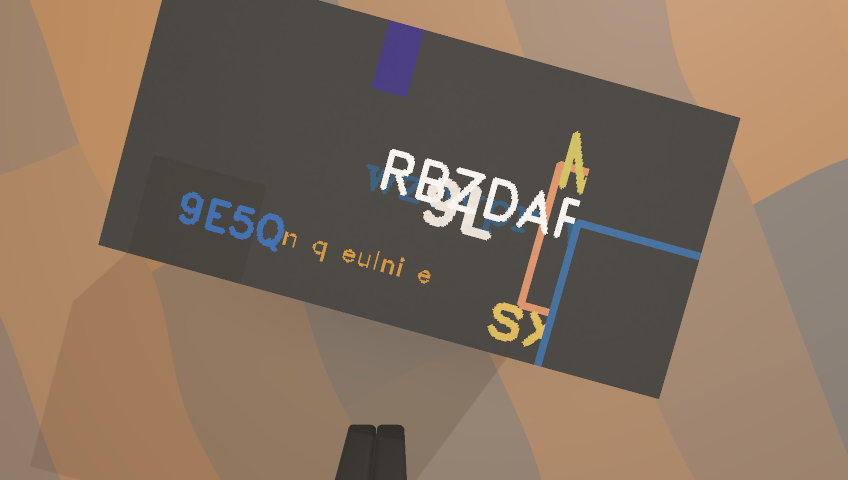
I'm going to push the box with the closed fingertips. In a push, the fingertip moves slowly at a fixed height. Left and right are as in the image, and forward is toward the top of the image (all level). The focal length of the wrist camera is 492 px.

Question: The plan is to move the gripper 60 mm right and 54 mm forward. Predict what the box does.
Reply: It slides, and turns counterclockwise by about 35° (seen from above).

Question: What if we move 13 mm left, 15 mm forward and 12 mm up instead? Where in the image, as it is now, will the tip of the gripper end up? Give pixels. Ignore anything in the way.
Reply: (305, 393)

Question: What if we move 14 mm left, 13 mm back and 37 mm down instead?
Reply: (342, 428)
